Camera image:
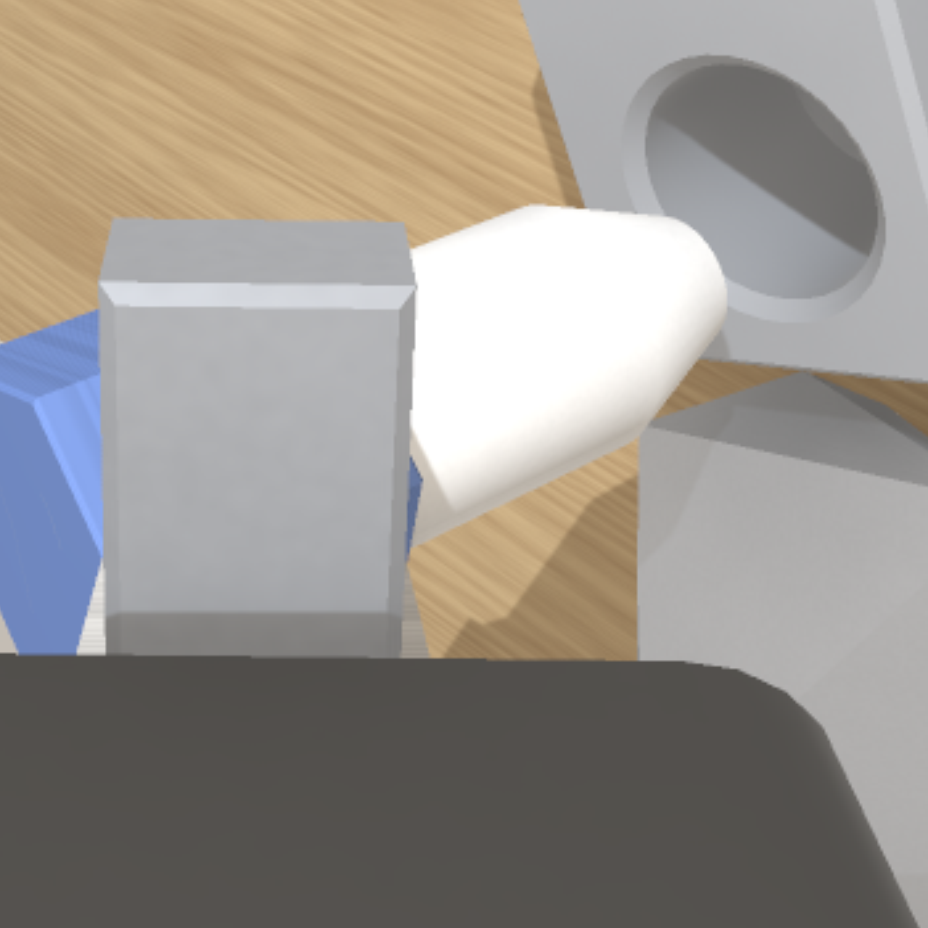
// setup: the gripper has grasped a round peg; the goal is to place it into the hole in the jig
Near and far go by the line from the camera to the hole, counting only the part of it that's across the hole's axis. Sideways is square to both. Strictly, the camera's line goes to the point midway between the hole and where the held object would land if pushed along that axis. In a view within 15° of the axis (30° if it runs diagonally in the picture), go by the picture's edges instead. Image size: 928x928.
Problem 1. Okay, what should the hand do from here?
Swing the round peg's back end 13° down in the image and 2° towards the camera, pivoting on its tip. Move the round peg 2.6 mm up in the image and 5.7 mm towards the camera. Then push it straight in.
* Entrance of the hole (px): (745, 192)
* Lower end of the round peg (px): (677, 280)
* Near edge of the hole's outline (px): (824, 125)
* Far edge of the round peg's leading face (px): (644, 307)
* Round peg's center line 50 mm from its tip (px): (308, 438)
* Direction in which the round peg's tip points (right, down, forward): [0.83, -0.28, 0.48]
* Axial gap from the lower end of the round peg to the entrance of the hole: 11.5 mm
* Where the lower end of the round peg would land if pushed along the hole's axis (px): (733, 232)
